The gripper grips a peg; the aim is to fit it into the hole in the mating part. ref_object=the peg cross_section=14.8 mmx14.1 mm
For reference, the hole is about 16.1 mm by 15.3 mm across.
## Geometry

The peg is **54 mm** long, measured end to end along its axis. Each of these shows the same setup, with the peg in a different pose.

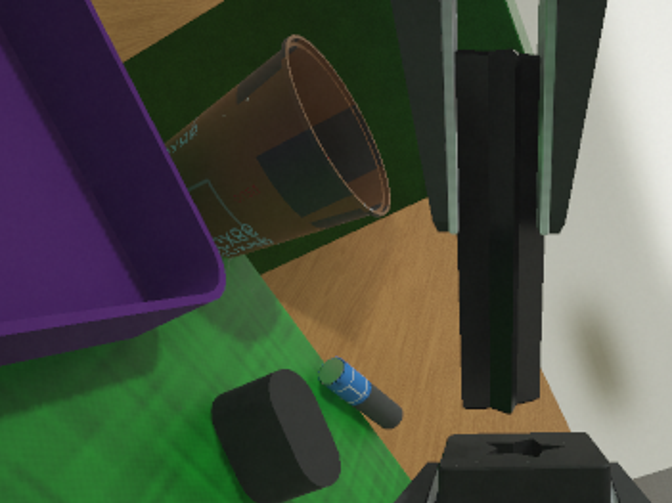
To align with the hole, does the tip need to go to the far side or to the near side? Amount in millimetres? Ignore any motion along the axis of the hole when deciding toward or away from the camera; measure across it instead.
0.2 mm to the far side
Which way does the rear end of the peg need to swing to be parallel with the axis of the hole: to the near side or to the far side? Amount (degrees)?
13° to the far side
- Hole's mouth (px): [521, 447]
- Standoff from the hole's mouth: 8.9 mm

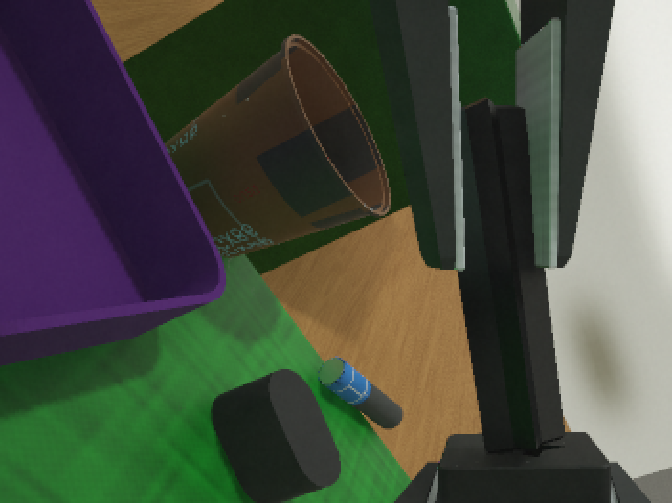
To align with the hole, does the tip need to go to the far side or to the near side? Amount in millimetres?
6.6 mm to the far side
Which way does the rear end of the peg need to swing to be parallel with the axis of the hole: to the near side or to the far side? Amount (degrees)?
0°
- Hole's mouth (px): [521, 447]
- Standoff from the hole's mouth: 2.0 mm

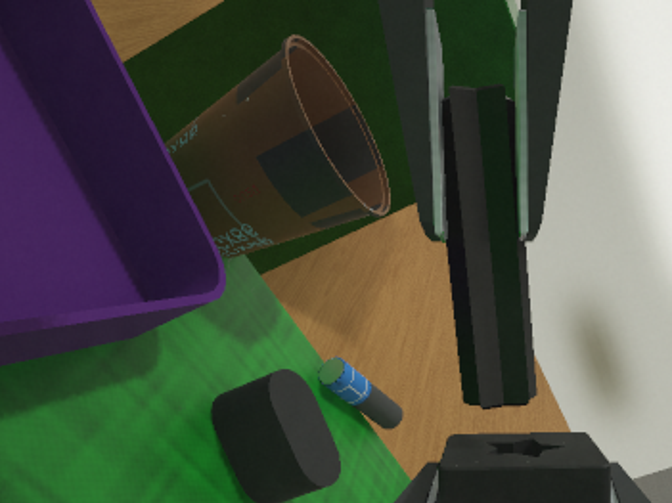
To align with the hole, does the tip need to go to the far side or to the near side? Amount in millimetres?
5.6 mm to the near side
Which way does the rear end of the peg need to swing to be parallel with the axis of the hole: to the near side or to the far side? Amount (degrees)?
0°
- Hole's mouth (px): [521, 447]
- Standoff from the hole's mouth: 7.6 mm

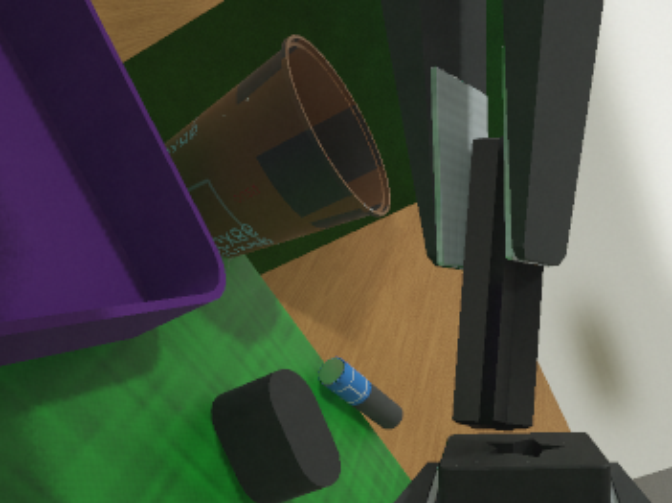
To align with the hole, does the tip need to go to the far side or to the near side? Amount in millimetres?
0.3 mm to the far side
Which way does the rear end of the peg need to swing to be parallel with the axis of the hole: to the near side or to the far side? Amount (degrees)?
17° to the near side
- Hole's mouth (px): [521, 447]
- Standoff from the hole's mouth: 4.0 mm

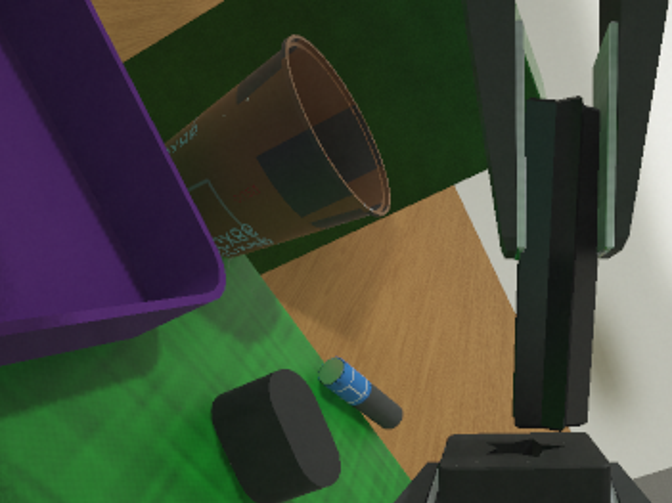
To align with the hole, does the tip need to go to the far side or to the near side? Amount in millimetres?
0.5 mm to the near side
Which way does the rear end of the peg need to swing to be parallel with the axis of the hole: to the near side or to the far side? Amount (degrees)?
0°
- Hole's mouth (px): [521, 447]
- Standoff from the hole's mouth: 4.2 mm

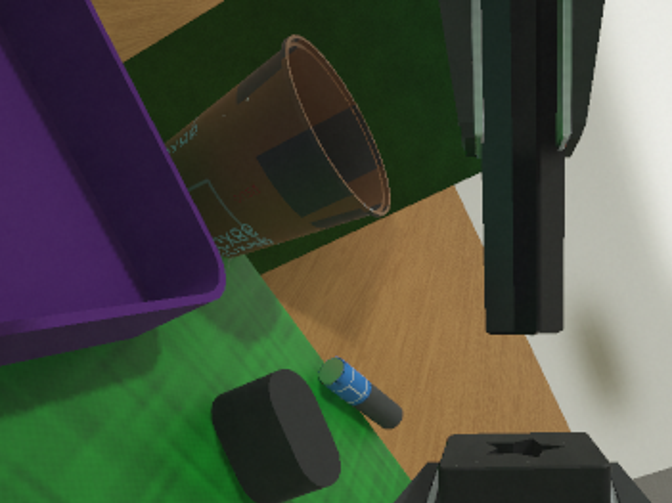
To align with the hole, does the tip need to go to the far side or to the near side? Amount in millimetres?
0.0 mm
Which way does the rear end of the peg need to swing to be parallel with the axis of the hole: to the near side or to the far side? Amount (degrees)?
0°
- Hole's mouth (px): [521, 447]
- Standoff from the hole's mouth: 21.1 mm
